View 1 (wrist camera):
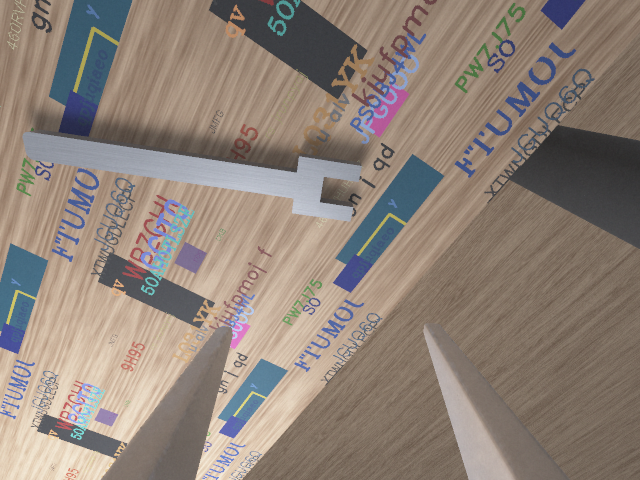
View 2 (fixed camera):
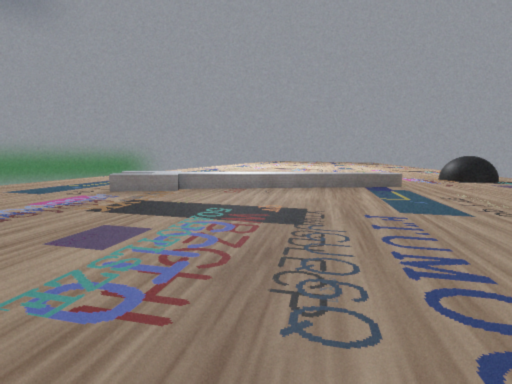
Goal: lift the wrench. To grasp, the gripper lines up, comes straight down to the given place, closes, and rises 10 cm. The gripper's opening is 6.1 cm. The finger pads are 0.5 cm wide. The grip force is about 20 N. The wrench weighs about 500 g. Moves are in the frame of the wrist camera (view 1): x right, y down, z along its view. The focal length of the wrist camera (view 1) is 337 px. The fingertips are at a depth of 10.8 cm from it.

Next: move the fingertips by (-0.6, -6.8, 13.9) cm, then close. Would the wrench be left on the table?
Yes.

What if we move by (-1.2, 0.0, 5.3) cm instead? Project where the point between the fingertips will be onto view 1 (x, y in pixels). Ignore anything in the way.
(299, 300)

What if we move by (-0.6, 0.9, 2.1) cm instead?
(311, 339)

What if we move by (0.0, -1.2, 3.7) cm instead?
(325, 278)

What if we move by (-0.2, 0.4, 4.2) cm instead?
(321, 313)
